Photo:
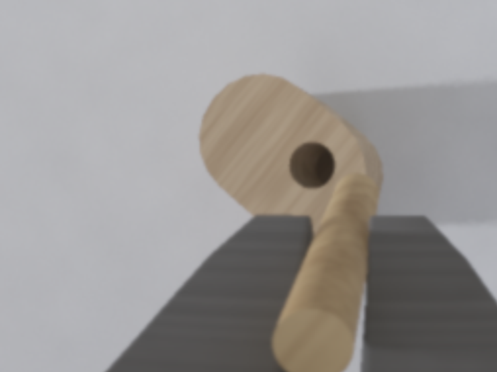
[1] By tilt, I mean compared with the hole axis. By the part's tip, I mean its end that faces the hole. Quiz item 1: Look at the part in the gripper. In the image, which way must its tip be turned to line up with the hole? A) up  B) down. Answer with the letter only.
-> B
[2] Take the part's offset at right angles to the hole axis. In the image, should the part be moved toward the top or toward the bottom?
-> Top
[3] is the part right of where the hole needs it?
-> yes
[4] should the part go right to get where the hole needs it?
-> no
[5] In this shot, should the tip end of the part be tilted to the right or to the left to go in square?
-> It should be tilted to the right.
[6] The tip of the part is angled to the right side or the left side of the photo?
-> It is angled to the left side.
